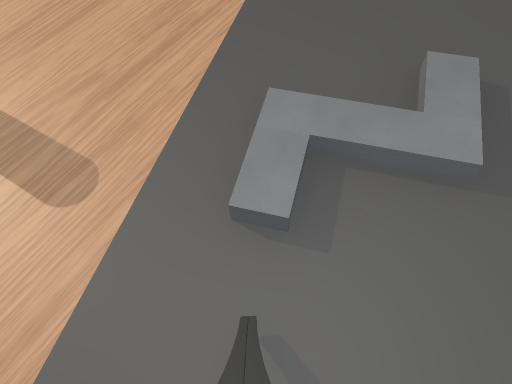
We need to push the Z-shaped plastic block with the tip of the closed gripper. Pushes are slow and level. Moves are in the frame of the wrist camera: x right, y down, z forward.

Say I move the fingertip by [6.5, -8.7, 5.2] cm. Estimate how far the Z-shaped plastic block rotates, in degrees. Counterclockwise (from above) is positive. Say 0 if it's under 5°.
0
